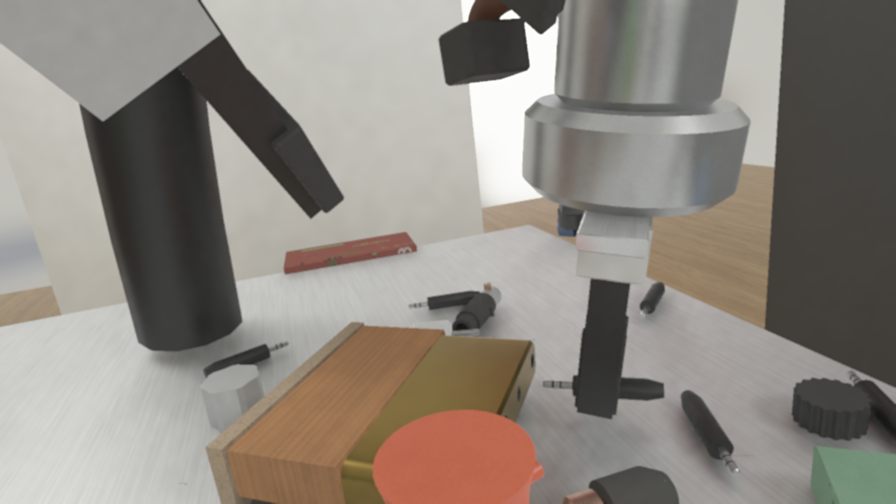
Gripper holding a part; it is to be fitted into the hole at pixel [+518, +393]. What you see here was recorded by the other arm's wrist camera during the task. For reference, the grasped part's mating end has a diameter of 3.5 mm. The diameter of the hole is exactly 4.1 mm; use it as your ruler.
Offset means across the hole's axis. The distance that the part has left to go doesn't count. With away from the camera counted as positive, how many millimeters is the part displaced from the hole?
16 mm
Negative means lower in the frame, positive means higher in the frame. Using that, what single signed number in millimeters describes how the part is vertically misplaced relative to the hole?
+5 mm
